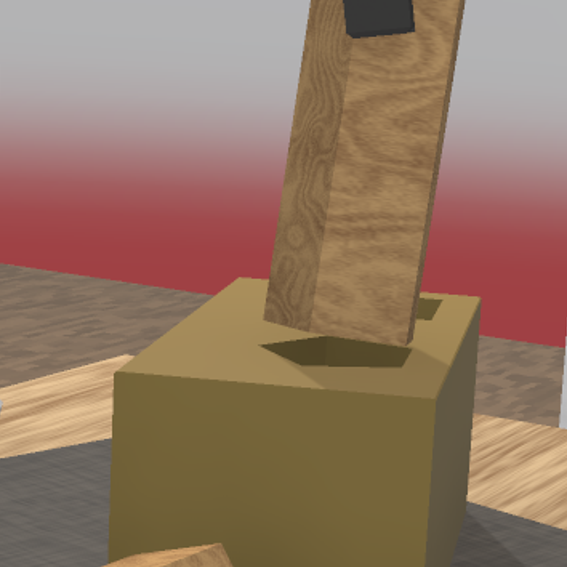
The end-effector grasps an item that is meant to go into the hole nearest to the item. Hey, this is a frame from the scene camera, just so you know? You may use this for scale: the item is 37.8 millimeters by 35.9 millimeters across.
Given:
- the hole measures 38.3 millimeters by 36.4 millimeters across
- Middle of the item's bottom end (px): (343, 333)
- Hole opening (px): (340, 352)
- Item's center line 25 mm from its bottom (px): (359, 230)
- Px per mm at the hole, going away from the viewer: 0.8
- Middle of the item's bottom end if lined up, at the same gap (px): (341, 335)
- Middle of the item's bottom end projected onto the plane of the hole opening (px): (342, 349)
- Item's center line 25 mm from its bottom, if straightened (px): (349, 230)
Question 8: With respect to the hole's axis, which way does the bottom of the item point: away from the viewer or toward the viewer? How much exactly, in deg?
7 deg toward
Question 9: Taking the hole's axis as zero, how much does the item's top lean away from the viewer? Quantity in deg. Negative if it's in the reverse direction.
+7
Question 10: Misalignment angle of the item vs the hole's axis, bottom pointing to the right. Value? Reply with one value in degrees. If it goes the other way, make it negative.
-5
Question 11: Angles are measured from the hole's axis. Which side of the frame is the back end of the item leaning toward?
Right
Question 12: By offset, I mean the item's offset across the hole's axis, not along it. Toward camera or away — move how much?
3.4 mm toward the camera.
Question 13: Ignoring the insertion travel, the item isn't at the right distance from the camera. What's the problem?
It's too far from the camera.
